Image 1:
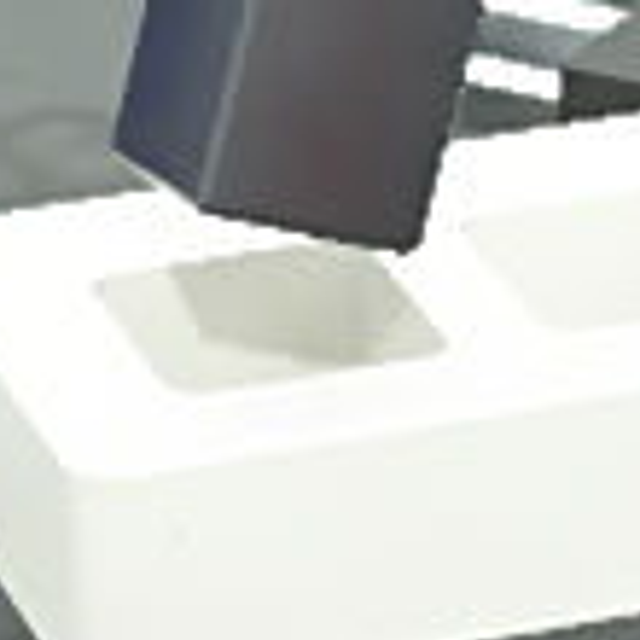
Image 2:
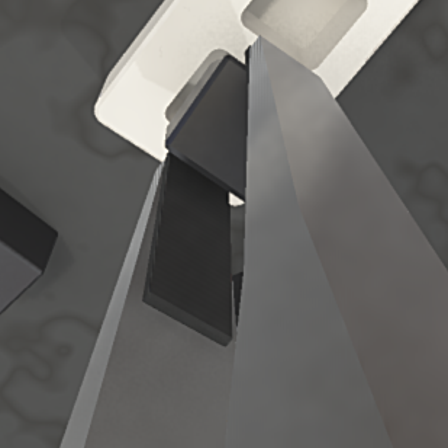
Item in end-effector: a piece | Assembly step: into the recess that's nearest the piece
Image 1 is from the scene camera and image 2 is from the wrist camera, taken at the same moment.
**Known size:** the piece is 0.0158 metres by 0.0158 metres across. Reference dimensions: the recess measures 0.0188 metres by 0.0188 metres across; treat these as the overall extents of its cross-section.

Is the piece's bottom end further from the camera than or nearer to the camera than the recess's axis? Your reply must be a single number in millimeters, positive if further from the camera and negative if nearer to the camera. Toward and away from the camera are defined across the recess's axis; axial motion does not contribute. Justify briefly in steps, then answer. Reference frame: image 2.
Image 2: tip at [222, 118], recess at [226, 107]
Image 1: tip at [262, 209], recess at [268, 314]
Let g be the gap along the axis, d the offset away from image 2's camera, and s the offset to the right in image 2
s ≈ -0.7 mm
In image 2 it looks 2.2 mm out along the axis: 0.4 g + 0.92 d + 0.01 s = 2.2
In image 1 it looks 6.5 mm out along the axis: 0.9 g - 0.36 d - 0.24 s = 6.5
Solving: g = 6.8 mm, d = -0.6 mm
Final answer: -0.6
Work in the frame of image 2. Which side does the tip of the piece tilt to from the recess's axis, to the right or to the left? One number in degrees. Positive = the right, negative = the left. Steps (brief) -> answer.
Tip at [222, 118]
30 mm back along its center line: [237, 128]
If it were straight, that would be at [222, 202]
The difference has a component of 15.0 px to the right
At about 6.74 px/mm, that's 15.0 / 6.74 = 2.2 mm
Its tail end leans asin(2.2 / 30) = 4° that way, so its tip points to the left
Final answer: -4
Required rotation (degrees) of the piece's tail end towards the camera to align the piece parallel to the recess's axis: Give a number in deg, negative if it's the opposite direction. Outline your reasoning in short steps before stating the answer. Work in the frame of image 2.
Tip at [222, 118]
30 mm back along its center line: [237, 128]
If it were straight, that would be at [222, 202]
The difference has a component of 66.6 px nearer to the camera
At about 6.03 px/mm, that's 66.6 / 6.03 = 11.0 mm
Its tail end leans asin(11.0 / 30) = 22° that way, so its tip points further from the camera
Final answer: -22
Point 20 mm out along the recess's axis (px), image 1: [261, 14]
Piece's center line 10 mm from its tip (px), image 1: [302, 52]
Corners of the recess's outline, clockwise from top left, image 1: [79, 277], [357, 232], [460, 352], [173, 400]
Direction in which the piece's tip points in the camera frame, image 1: [-0.26, 0.92, 0.31]
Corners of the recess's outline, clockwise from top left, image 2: [216, 44], [292, 98], [235, 166], [160, 116]
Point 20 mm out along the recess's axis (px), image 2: [226, 153]
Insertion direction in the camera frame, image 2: [-0.06, -0.32, 0.95]
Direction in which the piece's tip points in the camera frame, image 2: [-0.14, 0.05, 0.99]
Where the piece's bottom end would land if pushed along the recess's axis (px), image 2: [222, 104]
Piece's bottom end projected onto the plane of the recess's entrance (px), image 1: [264, 308]
